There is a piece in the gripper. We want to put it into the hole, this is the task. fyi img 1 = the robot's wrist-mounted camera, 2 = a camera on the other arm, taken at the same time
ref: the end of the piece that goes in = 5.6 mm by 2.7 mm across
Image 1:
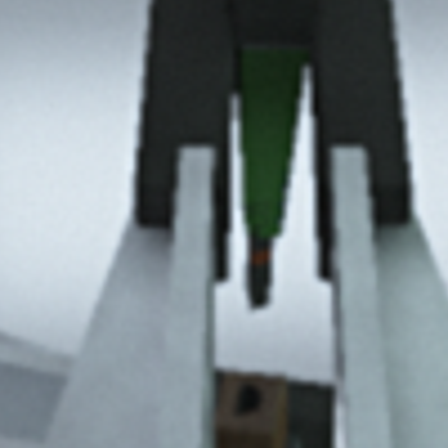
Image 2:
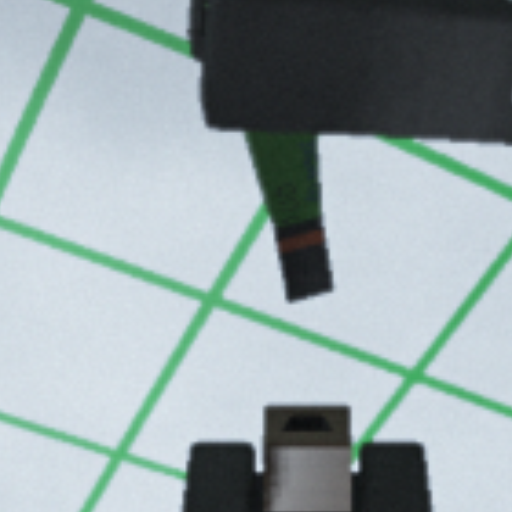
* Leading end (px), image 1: [258, 298]
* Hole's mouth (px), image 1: [249, 399]
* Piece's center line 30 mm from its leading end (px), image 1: [269, 66]
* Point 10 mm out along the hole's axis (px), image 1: [246, 342]
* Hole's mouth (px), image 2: [307, 423]
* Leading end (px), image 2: [308, 292]
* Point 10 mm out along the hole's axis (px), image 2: [307, 356]
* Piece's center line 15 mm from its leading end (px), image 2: [286, 171]
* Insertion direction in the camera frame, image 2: [0.00, 0.77, 0.64]
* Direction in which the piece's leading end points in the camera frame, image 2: [0.15, 0.79, 0.59]
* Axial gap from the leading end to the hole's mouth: 18 mm
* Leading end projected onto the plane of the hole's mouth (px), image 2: [308, 414]
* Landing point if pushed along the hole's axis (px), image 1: [262, 401]

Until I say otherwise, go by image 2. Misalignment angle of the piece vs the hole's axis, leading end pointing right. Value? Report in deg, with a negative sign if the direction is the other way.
+9

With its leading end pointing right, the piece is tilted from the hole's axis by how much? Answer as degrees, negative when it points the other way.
+9

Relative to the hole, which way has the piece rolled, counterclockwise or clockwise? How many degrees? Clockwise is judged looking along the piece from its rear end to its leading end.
Counterclockwise, 16°

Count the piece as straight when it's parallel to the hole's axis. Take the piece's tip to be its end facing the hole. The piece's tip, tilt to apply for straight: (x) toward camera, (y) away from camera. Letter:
y

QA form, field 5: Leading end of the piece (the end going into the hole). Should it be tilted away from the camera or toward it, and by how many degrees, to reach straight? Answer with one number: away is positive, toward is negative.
3°

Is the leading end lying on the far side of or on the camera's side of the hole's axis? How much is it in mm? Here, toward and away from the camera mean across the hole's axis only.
Far side, 2 mm

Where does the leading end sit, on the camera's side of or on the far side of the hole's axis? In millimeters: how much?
Far side, 2 mm

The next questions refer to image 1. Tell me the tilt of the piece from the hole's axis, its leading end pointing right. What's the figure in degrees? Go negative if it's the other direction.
-4

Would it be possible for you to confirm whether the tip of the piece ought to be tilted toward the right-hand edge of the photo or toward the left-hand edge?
It ought to be tilted toward the right-hand edge.

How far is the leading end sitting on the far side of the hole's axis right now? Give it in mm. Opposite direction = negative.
0
